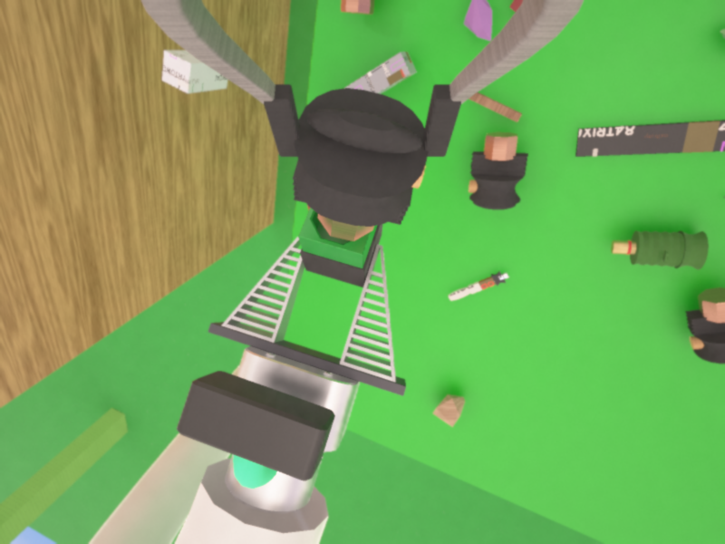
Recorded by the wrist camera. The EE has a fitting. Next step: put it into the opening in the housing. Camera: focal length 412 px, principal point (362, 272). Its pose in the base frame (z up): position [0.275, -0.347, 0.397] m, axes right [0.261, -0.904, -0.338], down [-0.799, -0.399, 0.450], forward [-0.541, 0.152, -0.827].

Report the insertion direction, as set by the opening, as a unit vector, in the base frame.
[-0.79, 0.00, -0.61]
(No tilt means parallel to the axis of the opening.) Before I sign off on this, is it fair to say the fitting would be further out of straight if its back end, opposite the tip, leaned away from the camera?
No
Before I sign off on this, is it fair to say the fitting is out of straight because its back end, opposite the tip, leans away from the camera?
No
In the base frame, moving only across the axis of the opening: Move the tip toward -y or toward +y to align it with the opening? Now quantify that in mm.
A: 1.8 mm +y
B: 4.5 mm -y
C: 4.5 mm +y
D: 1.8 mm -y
C
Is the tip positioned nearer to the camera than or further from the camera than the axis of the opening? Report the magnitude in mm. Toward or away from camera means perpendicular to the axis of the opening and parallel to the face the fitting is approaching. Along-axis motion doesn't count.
nearer, 2.9 mm
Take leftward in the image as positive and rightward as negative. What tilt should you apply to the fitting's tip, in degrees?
-7°
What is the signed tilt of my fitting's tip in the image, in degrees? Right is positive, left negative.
-7°
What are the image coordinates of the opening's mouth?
(340, 216)
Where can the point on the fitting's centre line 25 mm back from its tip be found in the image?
(352, 191)
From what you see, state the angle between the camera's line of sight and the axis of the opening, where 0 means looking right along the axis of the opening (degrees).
29°
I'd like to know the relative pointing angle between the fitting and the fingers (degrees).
8°
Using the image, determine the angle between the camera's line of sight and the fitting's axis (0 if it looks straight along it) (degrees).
27°
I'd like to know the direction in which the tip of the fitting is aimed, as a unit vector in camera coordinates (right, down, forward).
[-0.13, 0.32, 0.94]
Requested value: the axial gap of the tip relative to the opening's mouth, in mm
6.4 mm
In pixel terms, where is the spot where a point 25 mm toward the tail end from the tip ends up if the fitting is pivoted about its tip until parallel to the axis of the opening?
(345, 189)
